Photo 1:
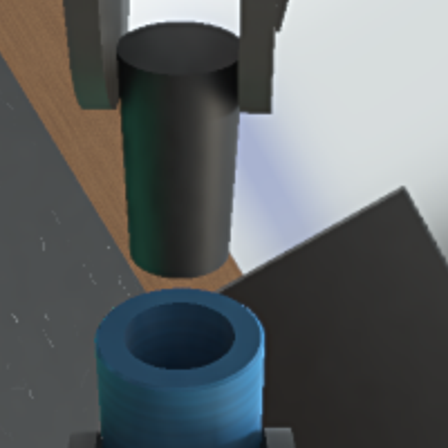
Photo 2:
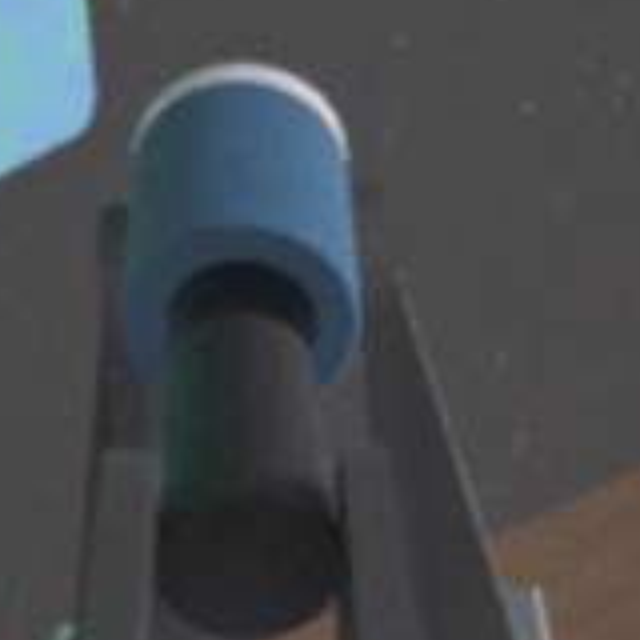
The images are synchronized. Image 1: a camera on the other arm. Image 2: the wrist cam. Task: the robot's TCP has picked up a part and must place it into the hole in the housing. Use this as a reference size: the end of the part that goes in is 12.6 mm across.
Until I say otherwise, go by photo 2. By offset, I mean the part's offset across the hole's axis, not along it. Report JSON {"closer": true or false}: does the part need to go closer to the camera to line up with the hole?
{"closer": false}
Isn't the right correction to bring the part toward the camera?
No
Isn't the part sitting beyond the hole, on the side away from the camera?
No
